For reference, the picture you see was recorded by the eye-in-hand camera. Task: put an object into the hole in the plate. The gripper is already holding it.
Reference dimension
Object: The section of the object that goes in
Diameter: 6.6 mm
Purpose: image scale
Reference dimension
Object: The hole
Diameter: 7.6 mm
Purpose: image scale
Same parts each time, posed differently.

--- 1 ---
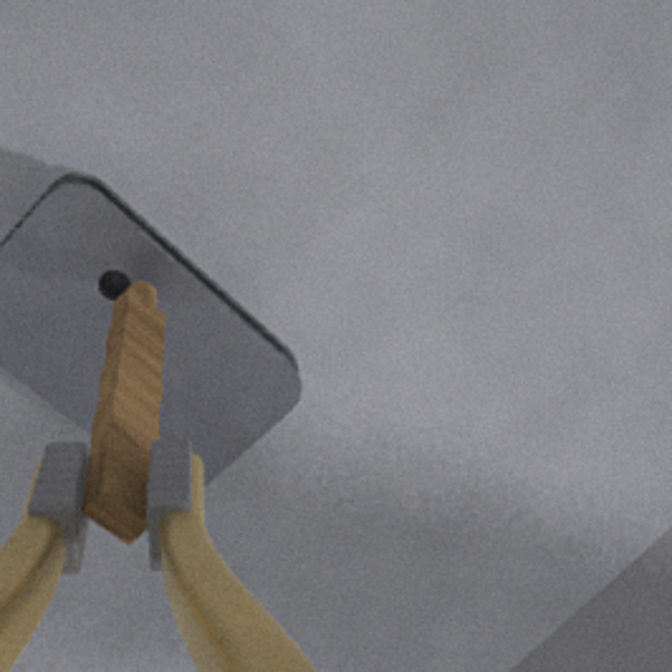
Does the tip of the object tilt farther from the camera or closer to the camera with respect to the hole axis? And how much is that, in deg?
closer, 2°
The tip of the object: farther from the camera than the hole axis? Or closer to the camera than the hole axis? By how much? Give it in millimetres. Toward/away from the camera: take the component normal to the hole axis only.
closer, 1.8 mm

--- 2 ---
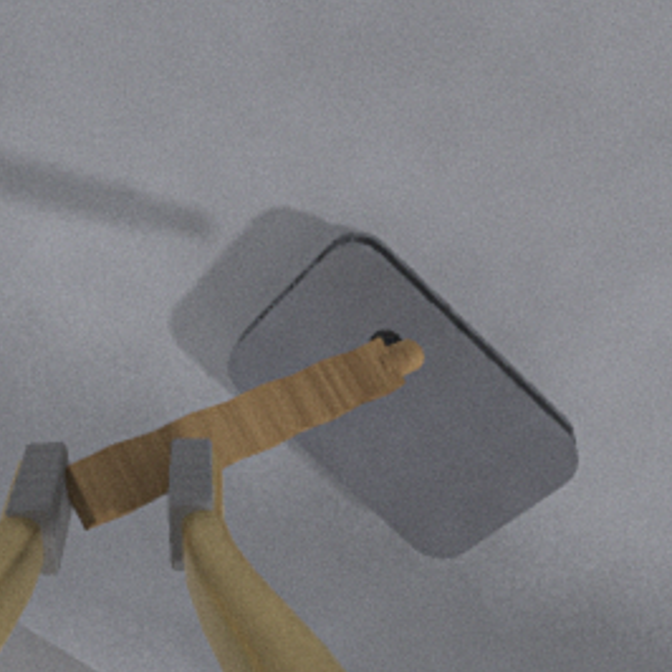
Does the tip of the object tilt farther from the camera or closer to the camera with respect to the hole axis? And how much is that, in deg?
closer, 5°
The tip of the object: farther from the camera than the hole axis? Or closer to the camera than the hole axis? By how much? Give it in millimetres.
closer, 8.4 mm

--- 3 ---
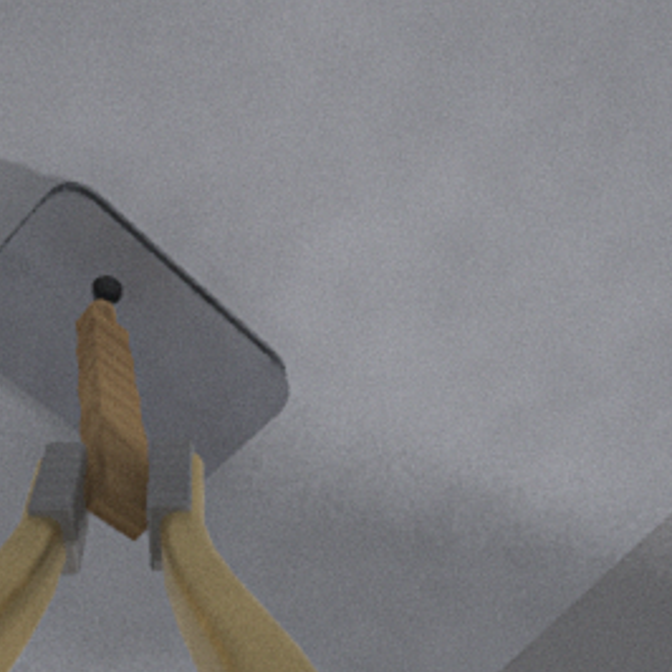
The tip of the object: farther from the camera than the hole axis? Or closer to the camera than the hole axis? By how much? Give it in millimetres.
farther, 0.4 mm

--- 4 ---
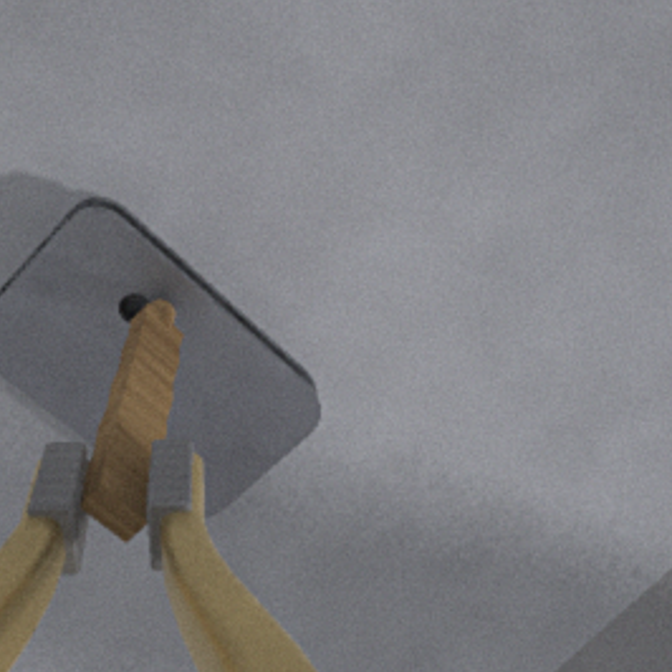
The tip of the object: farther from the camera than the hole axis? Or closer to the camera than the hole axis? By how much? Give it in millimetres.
closer, 1.4 mm

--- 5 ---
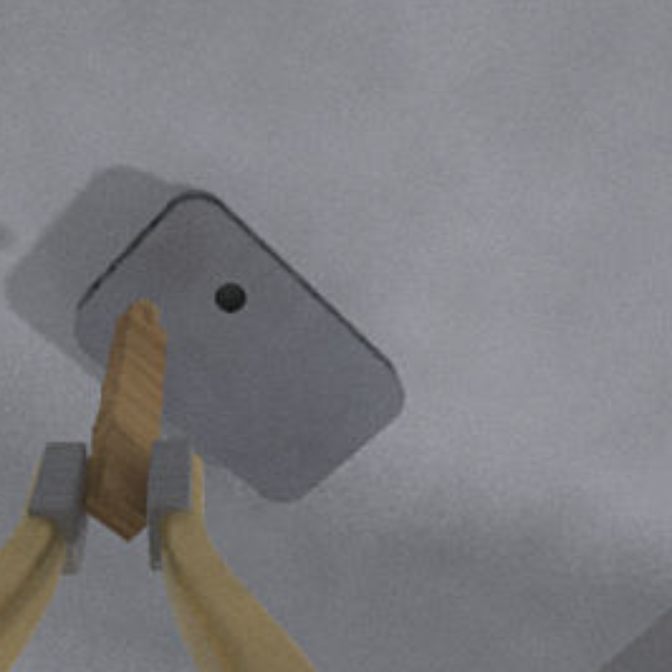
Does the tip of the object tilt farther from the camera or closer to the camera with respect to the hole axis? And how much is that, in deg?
0°

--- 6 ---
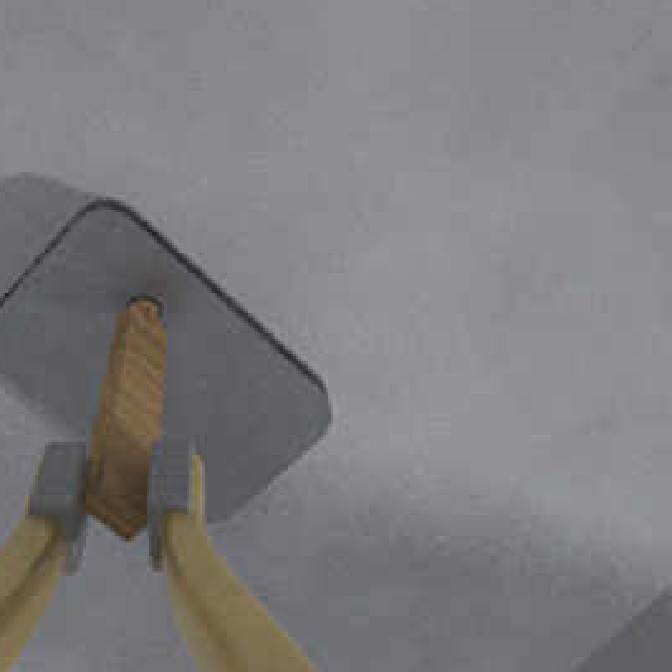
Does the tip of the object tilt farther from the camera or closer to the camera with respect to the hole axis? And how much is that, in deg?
0°
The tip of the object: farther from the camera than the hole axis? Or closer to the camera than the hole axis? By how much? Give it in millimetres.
0.0 mm

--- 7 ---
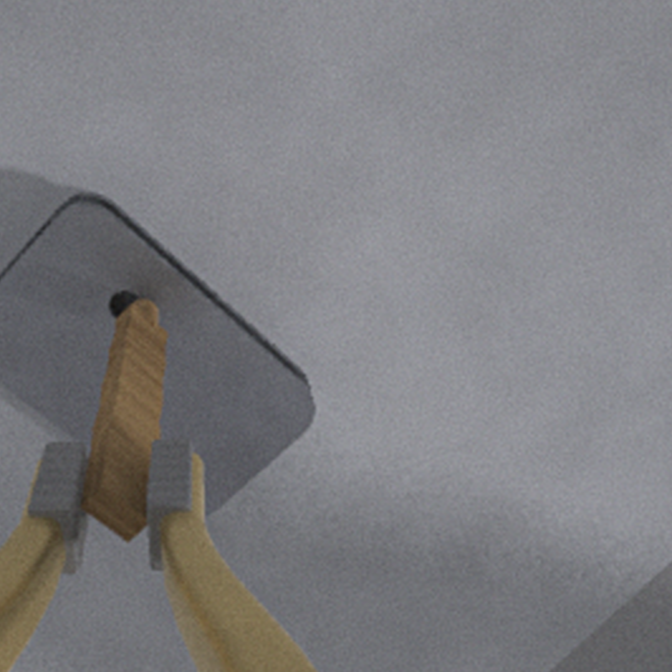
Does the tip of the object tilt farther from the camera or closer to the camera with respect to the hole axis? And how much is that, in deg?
0°
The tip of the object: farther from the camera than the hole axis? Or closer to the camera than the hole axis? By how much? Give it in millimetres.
farther, 0.6 mm

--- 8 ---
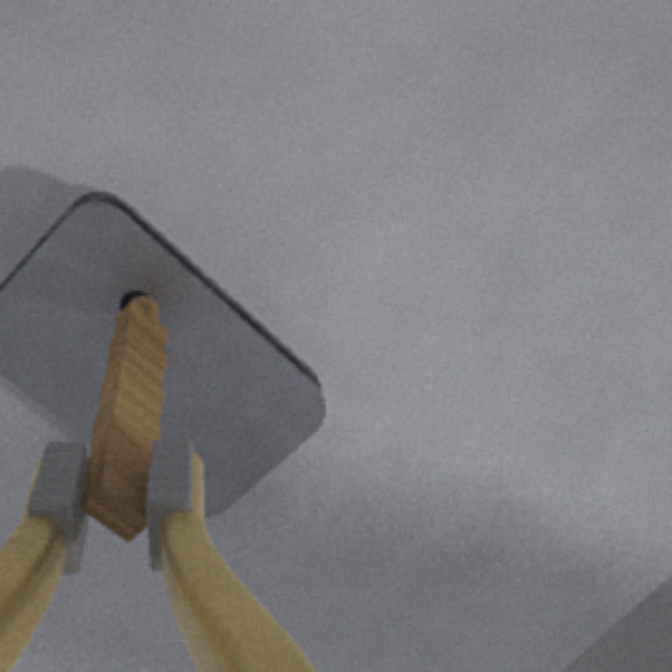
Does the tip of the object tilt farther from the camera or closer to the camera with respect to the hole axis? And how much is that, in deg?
0°
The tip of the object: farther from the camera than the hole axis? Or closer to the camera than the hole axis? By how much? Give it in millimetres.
farther, 0.4 mm
